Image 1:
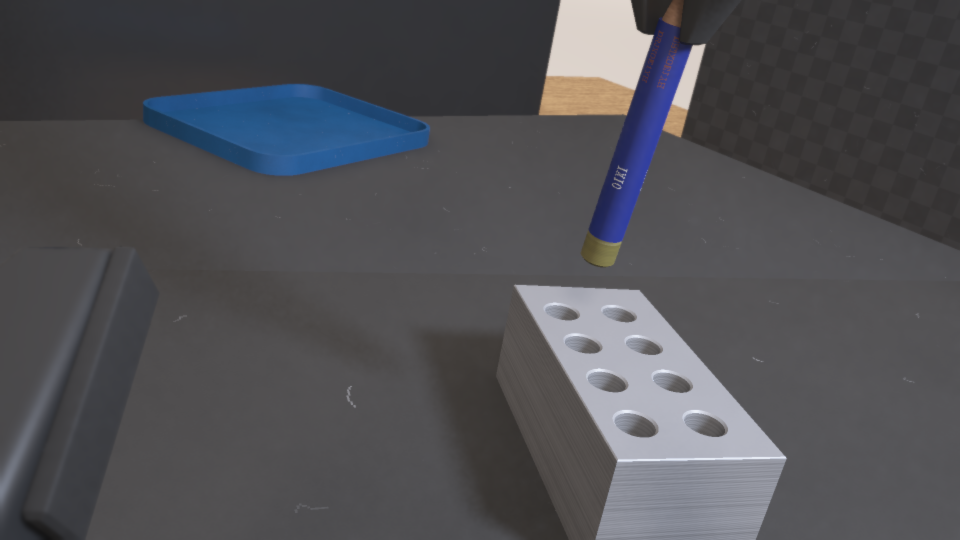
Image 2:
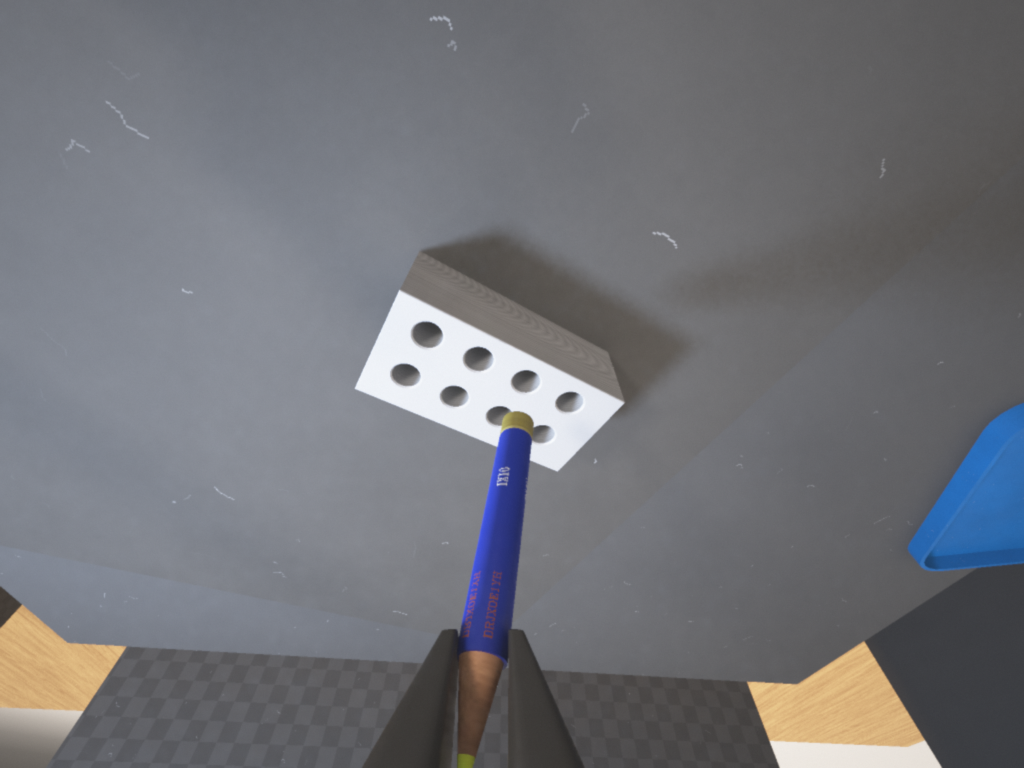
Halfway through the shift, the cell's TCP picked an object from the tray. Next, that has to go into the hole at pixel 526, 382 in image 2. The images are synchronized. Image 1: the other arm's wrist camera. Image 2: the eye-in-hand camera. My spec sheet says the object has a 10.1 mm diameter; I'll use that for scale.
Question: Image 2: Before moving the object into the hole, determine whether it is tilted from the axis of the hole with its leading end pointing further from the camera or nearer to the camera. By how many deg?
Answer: 1° further
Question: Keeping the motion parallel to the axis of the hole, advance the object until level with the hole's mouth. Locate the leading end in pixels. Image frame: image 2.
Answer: (517, 364)
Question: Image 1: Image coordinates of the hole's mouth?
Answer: (582, 343)
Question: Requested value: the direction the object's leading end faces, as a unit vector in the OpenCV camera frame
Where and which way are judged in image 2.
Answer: [0.12, -0.59, 0.80]
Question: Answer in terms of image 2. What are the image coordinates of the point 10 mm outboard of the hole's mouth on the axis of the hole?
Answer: (527, 398)
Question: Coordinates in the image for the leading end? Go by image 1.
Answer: (596, 260)
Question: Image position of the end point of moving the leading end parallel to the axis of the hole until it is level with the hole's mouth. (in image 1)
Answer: (573, 355)
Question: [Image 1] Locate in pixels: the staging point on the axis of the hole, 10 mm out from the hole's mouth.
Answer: (589, 315)
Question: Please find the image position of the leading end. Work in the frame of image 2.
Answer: (518, 421)
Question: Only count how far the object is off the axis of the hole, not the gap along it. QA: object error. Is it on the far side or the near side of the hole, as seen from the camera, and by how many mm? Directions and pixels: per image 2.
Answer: Near side, 8.7 mm
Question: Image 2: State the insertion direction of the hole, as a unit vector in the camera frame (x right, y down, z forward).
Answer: [0.00, -0.60, 0.80]
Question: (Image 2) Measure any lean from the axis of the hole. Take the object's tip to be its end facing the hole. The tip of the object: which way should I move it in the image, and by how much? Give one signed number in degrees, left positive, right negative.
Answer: 7°
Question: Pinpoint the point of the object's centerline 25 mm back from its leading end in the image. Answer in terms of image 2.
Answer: (509, 481)
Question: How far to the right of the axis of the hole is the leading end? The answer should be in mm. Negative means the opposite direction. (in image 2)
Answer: -3.2
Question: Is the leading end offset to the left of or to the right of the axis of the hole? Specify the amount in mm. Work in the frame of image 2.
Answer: 3.2 mm left
